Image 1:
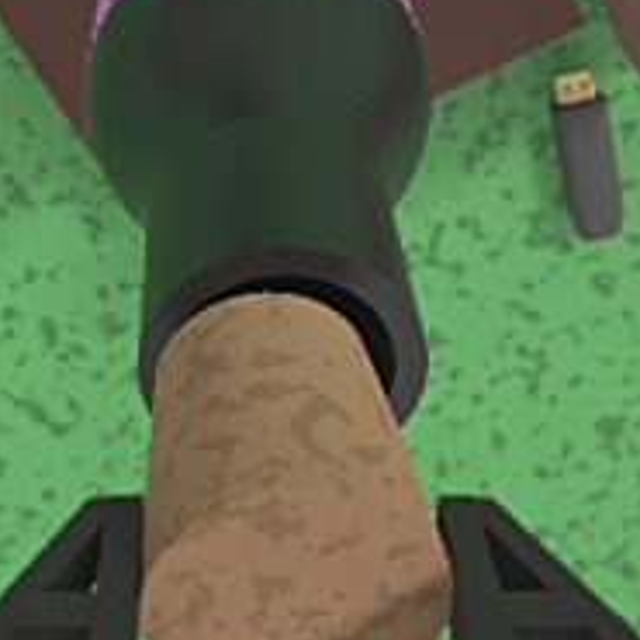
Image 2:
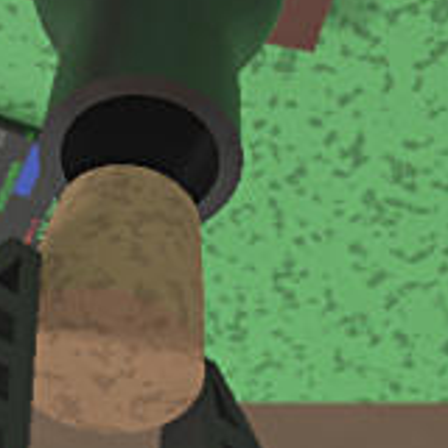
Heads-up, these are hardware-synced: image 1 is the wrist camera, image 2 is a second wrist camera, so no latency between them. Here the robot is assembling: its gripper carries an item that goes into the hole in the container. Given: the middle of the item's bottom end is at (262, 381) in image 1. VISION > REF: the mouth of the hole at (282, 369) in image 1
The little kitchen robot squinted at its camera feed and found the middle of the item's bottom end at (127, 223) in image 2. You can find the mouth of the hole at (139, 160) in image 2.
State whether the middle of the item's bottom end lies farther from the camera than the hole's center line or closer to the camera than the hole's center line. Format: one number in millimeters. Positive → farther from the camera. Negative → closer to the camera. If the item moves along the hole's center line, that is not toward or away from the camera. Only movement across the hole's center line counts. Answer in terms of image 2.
5
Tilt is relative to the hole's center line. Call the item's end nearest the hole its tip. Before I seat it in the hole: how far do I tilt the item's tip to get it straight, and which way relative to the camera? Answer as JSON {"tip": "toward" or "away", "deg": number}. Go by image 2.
{"tip": "toward", "deg": 2}
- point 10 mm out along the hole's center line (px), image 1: (289, 442)
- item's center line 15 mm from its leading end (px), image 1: (281, 506)
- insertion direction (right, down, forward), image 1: [-0.01, -0.40, 0.92]
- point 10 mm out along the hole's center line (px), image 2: (135, 207)
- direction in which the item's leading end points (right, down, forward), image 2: [0.12, -0.47, 0.87]
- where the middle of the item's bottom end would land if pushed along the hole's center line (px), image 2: (131, 188)
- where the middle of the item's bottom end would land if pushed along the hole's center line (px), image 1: (258, 330)
